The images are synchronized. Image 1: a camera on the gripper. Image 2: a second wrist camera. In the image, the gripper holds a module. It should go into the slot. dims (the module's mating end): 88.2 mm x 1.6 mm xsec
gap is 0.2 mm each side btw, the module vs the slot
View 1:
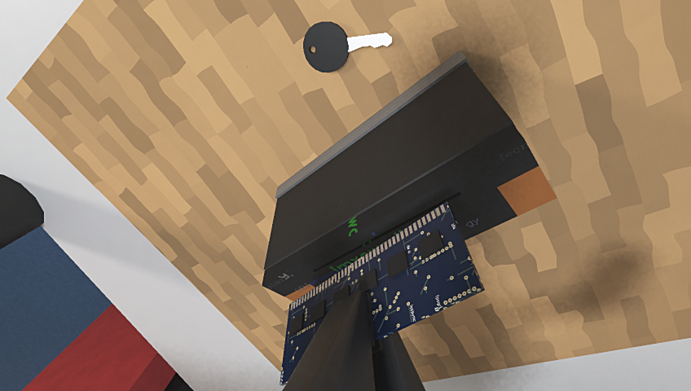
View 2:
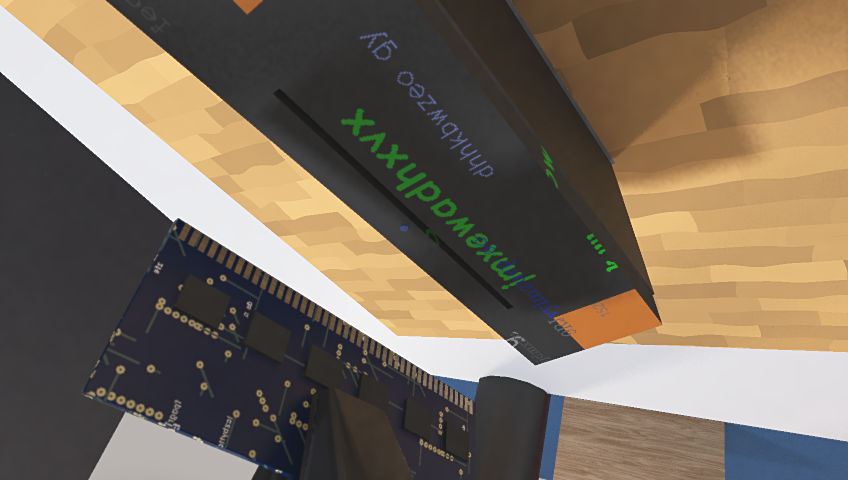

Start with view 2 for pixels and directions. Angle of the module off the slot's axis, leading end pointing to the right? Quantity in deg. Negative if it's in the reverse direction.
3.2
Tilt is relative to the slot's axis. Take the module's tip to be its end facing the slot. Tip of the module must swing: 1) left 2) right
1
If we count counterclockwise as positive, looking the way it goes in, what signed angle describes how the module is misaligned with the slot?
5.1°
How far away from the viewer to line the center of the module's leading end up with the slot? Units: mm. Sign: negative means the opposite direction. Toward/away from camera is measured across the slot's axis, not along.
-12
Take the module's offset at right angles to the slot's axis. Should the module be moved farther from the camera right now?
No
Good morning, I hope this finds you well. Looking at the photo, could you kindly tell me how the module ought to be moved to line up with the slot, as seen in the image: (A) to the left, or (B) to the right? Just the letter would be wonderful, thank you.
B
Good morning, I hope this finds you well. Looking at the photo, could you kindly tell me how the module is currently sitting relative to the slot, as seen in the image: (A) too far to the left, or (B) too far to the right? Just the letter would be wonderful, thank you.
A
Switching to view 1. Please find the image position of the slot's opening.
x=378, y=237
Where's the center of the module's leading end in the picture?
x=357, y=261
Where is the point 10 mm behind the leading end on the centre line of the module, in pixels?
x=358, y=282
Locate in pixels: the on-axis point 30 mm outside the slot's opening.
x=385, y=292
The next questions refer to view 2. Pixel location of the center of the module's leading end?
x=351, y=327
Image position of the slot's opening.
x=416, y=220
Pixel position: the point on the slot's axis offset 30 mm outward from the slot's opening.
x=412, y=327
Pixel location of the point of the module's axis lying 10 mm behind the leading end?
x=344, y=367
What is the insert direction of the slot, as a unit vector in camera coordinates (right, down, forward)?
[0.03, -0.74, 0.68]
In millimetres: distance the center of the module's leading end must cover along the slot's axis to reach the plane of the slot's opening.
23 mm
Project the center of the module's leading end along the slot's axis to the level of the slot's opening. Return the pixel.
x=361, y=250
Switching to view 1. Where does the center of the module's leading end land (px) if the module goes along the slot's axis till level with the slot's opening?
x=354, y=219
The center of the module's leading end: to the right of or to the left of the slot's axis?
Left
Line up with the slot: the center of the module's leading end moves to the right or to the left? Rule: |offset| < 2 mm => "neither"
Right
